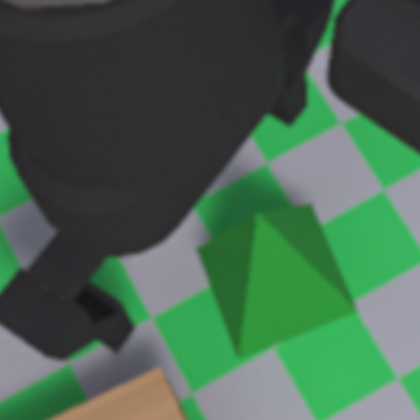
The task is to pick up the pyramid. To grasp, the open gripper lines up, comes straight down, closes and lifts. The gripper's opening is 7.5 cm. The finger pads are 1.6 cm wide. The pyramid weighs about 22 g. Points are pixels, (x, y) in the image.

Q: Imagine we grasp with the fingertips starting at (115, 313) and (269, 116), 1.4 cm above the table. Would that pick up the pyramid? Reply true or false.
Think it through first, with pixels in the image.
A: Way in: clear.
Between the pads: nothing. They close 0.2 cm to the side of it.
Answer: false
